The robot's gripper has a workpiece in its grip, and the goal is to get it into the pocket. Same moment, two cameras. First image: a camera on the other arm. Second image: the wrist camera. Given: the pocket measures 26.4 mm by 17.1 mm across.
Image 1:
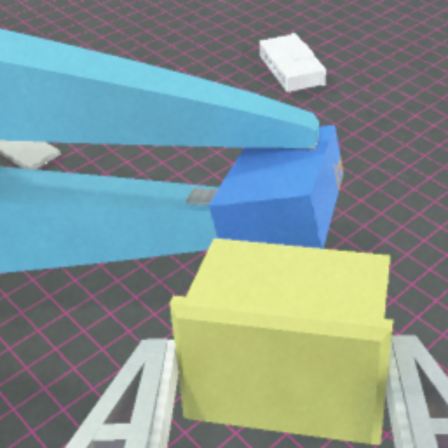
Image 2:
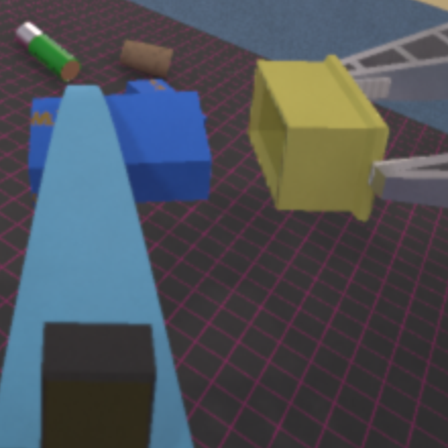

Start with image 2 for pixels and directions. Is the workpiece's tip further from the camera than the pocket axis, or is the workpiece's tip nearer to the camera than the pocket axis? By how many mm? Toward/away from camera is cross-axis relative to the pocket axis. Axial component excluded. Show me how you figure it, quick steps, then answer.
Image 2: leading end at (202, 143), pocket at (265, 130)
Image 1: leading end at (265, 228), pocket at (300, 296)
Let g be the gap along the axis, d the offset away from image 2's camera, and s the offset downward in image 2
s ≈ 3.6 mm
In image 2 it looks 15.3 mm out along the axis: 0.97 g + 0.26 d = 15.3
In image 1 it looks -11.2 mm across the axis (right is positive): 0.92 d - 0.38 s = -11.2
Solving: g = 18.6 mm, d = -10.7 mm
So: 10.7 mm nearer
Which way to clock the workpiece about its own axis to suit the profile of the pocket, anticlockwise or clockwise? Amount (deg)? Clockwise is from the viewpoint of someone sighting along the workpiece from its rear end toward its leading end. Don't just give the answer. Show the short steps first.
Across its leading end, its midline runs from (196, 110) to (210, 180)
Matched to the pocket, that would run from (195, 118) to (210, 172)
So it's rolled about 13° clockwise
So: 13 degrees anticlockwise
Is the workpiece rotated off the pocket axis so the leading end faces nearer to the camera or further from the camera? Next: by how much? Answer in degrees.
3 degrees nearer
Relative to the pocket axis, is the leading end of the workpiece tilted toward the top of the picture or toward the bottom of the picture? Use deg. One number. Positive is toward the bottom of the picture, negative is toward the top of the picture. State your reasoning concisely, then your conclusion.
Leading end at (202, 143)
30 mm back along its center line: (82, 148)
If it were straight, that would be at (82, 140)
The difference has a component of 8.1 px toward the bottom of the picture
At about 4.11 px/mm, that's 8.1 / 4.11 = 2.0 mm
Its rear end leans asin(2.0 / 30) = 4° that way, so its leading end points toward the top of the picture
So: -4
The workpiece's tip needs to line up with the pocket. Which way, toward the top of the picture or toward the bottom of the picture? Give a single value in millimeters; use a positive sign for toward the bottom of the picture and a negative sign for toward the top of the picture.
-3.6
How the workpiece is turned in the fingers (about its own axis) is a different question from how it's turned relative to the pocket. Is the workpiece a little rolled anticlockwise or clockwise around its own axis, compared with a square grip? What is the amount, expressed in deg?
11 degrees clockwise
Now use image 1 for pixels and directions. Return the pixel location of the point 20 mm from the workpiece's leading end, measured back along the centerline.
(282, 189)
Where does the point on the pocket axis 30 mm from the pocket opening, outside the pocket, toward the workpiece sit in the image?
(321, 216)
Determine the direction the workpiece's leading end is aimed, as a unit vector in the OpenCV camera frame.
[-0.17, 0.48, -0.86]
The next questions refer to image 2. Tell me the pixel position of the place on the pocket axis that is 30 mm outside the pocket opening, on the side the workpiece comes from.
(152, 128)
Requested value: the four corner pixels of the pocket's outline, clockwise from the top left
(258, 77), (283, 131), (274, 188), (251, 130)
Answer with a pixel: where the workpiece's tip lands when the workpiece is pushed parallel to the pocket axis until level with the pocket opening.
(277, 145)
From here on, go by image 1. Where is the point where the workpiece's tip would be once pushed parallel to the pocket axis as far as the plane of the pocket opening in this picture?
(246, 279)
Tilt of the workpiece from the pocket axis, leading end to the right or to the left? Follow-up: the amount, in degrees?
1 degree left
